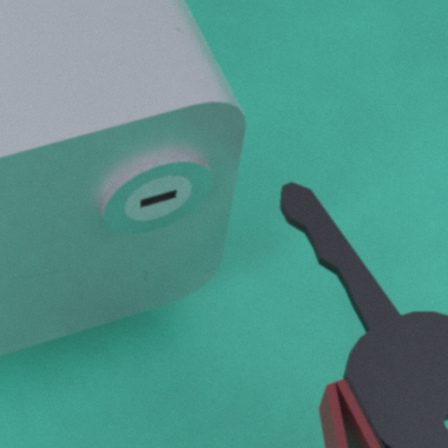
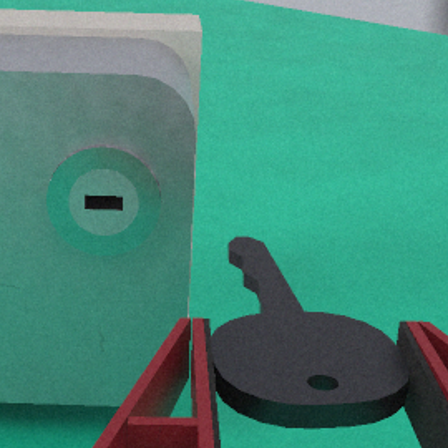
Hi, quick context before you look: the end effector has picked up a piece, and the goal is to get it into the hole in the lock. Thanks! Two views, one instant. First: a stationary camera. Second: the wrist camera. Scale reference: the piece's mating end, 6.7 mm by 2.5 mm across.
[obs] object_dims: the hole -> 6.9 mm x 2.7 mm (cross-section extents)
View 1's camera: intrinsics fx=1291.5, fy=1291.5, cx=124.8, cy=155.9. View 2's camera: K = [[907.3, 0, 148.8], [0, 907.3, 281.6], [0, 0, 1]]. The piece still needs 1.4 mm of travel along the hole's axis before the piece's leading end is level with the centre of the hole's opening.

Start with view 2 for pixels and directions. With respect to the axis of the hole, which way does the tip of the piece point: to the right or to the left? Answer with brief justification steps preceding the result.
Tip at (241, 242)
50 mm back along its center line: (315, 381)
If it were straight, that would be at (268, 383)
The difference has a component of 46.9 px to the right
At about 7.62 px/mm, that's 46.9 / 7.62 = 6.2 mm
Its rear end leans asin(6.2 / 50) = 7° that way, so its tip points to the left
Answer: left
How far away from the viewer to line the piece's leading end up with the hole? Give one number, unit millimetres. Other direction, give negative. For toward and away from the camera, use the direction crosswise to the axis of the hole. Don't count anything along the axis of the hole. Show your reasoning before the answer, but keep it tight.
View 2: tip at (241, 242), hole at (103, 202)
View 1: tip at (286, 187), hole at (158, 198)
Let g be the gap along the axis, d the offset away from view 2's camera, and s the offset to the right in view 2
s ≈ 24.9 mm
In view 2 it looks 2.0 mm out along the axis: 0.34 g + 0.92 d - 0.21 s = 2.0
In view 1 it looks 7.9 mm out along the axis: 0.86 g + 0.49 d + 0.12 s = 7.9
Solving: g = 1.6 mm, d = 7.3 mm
Answer: -7.3
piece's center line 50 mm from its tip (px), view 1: (443, 410)
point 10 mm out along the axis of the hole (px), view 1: (179, 243)
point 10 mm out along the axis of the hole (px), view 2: (99, 222)
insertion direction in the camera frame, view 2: [0.02, -0.41, 0.91]
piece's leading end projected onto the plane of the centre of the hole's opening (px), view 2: (240, 239)
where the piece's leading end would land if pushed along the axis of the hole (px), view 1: (282, 181)
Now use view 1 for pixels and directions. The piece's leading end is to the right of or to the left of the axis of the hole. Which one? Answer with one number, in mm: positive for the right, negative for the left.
21.6
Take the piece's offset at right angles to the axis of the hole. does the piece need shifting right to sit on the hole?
no
